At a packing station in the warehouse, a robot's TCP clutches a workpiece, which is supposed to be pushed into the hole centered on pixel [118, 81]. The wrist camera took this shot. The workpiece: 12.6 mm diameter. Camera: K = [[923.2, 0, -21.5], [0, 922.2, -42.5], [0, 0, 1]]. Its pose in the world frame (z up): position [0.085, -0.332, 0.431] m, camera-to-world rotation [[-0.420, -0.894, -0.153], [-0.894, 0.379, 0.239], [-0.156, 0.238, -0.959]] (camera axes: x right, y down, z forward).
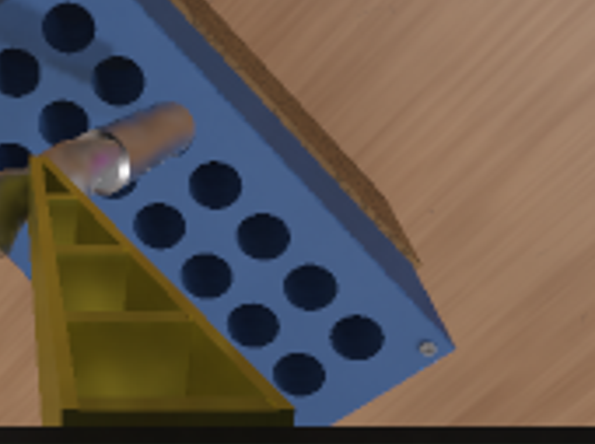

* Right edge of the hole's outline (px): [145, 80]
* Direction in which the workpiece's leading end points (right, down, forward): [0.48, 0.01, 0.88]
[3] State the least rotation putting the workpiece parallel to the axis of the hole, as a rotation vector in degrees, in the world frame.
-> [13, -20, 0]
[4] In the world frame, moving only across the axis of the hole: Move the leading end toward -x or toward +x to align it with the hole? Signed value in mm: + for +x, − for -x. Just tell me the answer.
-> 7.5
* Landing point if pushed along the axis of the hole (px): [166, 91]
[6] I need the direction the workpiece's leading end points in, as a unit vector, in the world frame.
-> [-0.34, -0.21, -0.91]
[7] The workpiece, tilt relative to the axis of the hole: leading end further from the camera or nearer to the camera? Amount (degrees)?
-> 15.1 degrees further
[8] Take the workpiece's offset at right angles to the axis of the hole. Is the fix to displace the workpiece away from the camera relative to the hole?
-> No
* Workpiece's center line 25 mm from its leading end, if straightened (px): [175, 174]
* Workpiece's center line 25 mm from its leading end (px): [136, 143]
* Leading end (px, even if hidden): [170, 126]
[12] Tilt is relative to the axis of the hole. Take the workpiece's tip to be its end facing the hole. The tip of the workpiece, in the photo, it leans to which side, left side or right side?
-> right
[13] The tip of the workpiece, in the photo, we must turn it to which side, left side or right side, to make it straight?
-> left
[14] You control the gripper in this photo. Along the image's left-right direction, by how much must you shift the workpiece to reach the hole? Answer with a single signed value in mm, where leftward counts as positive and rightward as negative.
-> +12.6 mm
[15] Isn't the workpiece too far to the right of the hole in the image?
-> Yes
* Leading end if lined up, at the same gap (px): [116, 114]
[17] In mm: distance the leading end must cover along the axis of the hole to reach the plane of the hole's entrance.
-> Unclear at this size: roughly 0 to 26 mm. A closer look would help.
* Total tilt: 24.0 degrees
